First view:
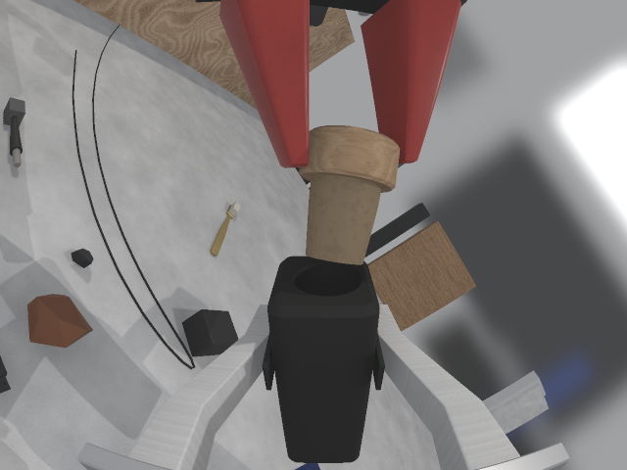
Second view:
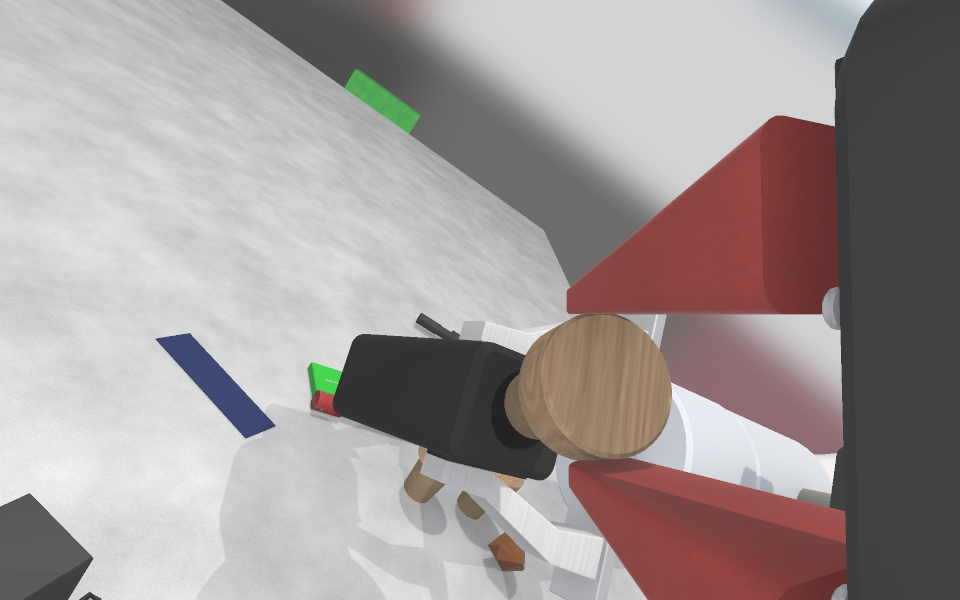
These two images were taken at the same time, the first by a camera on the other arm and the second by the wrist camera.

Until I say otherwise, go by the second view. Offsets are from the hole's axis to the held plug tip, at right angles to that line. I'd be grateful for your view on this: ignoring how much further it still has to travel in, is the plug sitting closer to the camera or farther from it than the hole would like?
closer
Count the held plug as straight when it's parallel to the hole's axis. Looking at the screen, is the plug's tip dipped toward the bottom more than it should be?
Yes
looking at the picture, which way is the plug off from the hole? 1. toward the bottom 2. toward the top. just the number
2
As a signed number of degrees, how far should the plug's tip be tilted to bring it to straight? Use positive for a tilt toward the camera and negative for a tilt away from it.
+19°
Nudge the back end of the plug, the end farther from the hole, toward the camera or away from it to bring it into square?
Away from it
